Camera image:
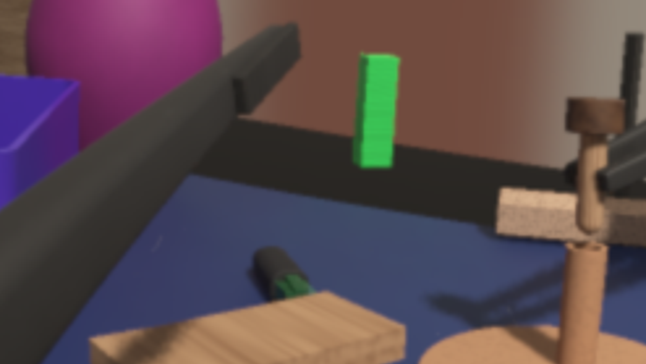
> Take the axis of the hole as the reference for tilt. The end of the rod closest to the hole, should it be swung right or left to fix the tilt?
It should be swung left.
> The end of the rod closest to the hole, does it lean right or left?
It leans right.
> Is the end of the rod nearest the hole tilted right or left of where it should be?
right
